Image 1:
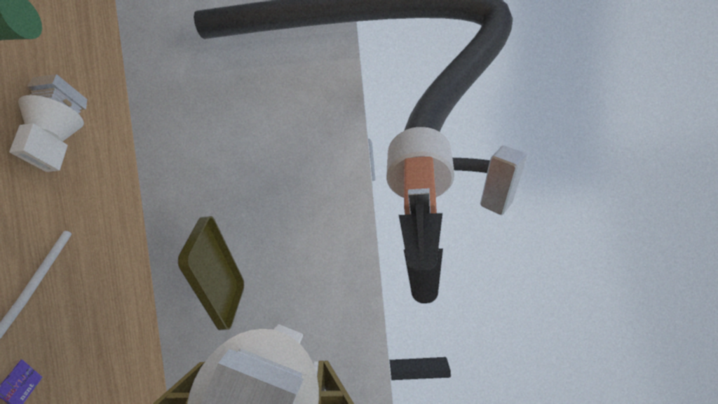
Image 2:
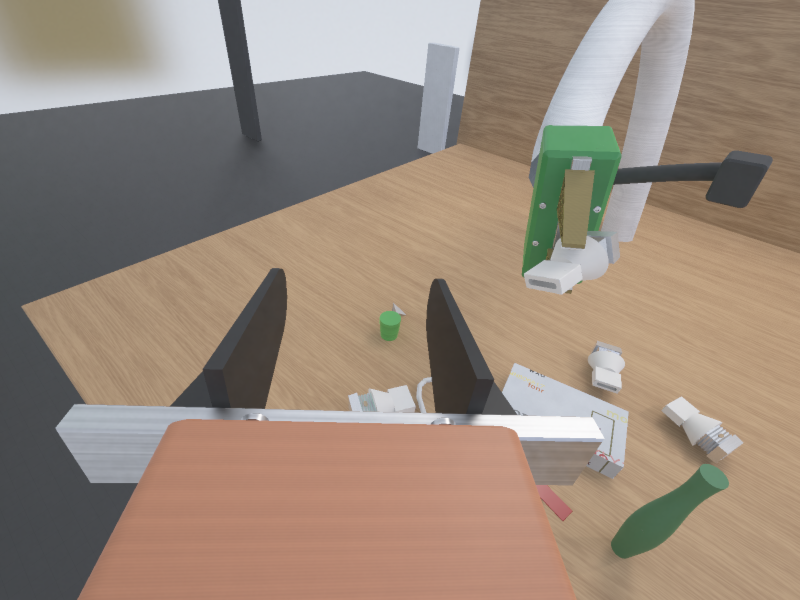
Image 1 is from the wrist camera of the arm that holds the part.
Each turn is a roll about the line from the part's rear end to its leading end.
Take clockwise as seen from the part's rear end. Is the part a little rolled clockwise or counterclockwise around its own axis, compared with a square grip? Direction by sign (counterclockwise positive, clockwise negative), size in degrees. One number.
-22
